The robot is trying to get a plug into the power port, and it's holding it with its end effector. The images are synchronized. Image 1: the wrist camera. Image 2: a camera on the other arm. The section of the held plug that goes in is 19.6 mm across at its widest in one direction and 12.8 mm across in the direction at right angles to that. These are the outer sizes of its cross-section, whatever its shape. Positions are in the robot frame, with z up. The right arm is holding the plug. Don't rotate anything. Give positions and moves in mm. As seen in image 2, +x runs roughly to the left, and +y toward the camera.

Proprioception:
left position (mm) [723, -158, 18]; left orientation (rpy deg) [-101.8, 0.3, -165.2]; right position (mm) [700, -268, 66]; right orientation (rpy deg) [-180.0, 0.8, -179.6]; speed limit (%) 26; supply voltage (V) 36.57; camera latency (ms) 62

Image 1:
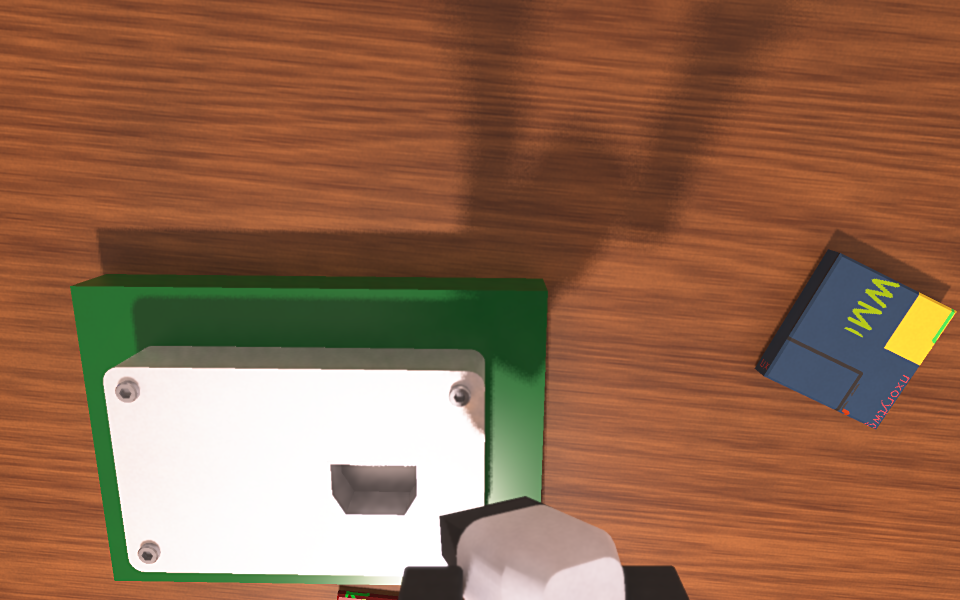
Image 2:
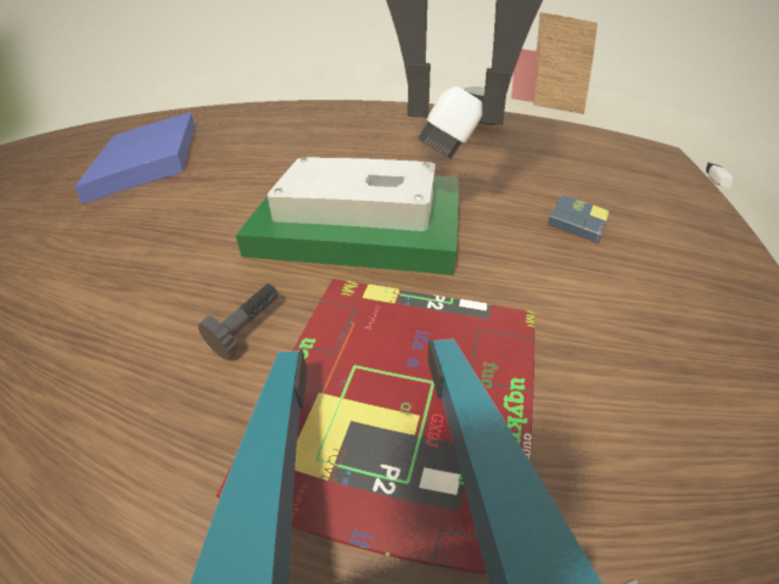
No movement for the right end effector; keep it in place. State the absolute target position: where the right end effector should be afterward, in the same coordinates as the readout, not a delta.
[700, -268, 66]
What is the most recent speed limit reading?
26%
